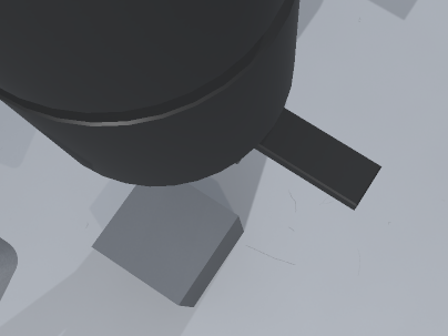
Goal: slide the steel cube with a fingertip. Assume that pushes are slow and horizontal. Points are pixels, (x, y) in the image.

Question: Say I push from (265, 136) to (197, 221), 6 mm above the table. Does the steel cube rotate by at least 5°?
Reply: No.
